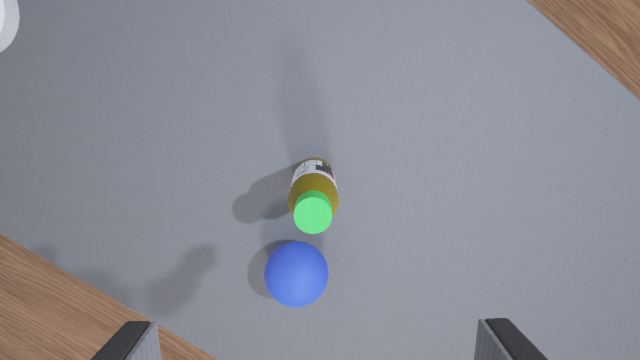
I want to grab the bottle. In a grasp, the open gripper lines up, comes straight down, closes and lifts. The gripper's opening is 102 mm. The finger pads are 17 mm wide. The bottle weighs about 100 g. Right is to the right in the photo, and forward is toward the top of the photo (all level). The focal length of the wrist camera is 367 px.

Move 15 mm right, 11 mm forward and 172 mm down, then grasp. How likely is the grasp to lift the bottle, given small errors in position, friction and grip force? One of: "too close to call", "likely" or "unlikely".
unlikely

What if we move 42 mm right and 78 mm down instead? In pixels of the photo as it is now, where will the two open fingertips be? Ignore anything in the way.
(301, 244) and (493, 242)

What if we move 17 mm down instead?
(178, 312) and (455, 310)

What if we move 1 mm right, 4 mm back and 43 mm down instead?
(204, 285) and (435, 283)
